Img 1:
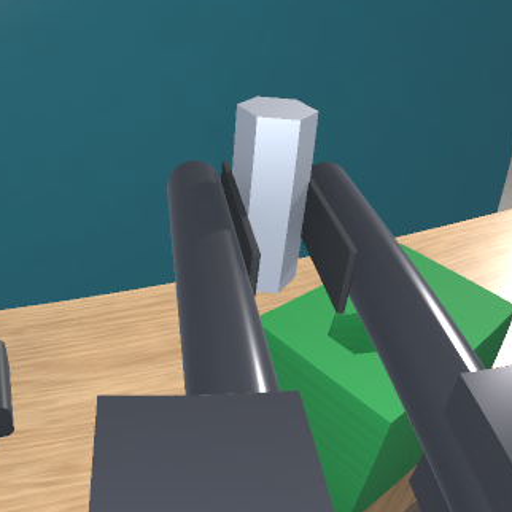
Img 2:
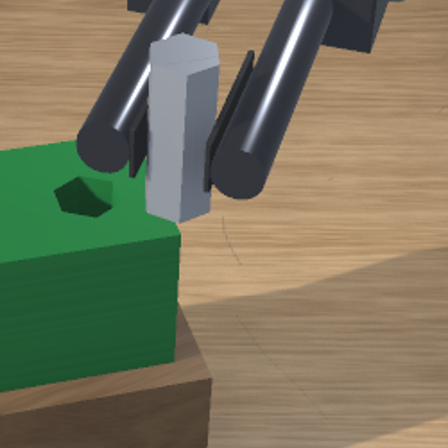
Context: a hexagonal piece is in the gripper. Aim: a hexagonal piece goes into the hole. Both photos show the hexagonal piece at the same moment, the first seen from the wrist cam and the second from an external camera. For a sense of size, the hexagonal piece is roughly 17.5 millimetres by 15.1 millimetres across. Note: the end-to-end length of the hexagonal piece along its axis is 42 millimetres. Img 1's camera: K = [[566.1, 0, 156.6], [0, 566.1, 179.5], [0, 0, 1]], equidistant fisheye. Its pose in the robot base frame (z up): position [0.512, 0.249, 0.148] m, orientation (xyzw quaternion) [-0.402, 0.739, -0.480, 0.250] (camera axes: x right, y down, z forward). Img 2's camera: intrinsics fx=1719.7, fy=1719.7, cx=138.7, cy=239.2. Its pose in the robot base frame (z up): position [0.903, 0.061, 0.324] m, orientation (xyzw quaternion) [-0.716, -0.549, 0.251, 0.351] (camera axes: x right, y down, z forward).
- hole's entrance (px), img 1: [360, 332]
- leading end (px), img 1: [259, 274]
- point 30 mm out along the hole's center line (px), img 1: [386, 227]
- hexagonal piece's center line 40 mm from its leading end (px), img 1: [277, 116]
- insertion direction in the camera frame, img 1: [-0.02, 0.91, 0.42]
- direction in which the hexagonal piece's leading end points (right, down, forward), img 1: [-0.02, 0.91, 0.42]
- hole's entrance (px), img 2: [87, 196]
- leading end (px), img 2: [177, 201]
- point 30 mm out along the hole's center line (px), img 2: [88, 97]
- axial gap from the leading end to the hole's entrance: 12 mm
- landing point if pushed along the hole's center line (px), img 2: [175, 240]
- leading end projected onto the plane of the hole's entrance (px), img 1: [254, 312]
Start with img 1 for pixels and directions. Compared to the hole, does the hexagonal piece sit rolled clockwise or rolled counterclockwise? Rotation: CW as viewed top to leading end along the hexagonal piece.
clockwise
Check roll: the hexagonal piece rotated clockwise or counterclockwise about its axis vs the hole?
clockwise
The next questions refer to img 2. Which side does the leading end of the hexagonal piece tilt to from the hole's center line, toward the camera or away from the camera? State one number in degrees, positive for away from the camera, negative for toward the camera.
0
